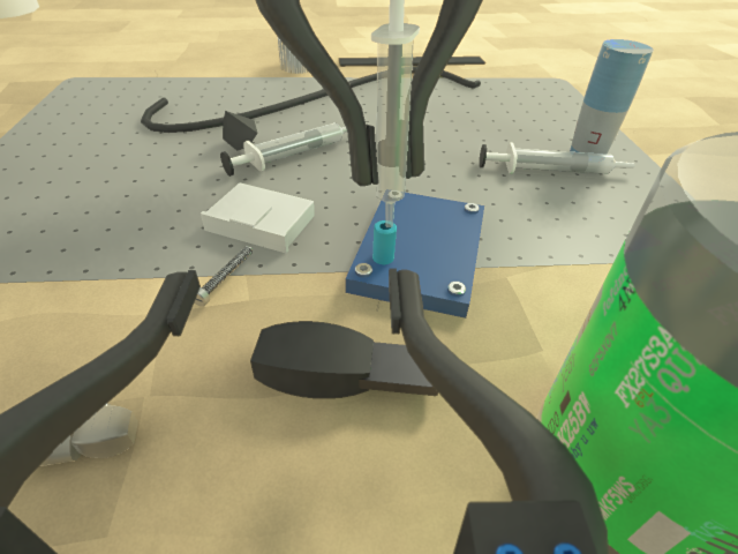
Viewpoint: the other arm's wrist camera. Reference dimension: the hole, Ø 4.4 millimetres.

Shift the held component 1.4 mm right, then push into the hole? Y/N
No. That move goes the wrong way. Tilt the held component's rear end 3° towards the camera, pivoting on its lower end. Move the held component 1.4 mm left. Then push it straight in.
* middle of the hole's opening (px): (385, 226)
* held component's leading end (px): (389, 225)
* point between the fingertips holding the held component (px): (389, 180)
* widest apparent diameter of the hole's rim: 12 px
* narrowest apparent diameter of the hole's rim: 7 px
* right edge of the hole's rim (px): (391, 226)
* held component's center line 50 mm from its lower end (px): (394, 86)
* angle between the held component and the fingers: 14°
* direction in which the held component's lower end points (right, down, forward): [0.00, 0.78, 0.63]
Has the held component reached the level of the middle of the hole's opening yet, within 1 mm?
yes
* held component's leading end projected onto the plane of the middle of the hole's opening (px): (389, 226)
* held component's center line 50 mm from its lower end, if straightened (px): (399, 90)
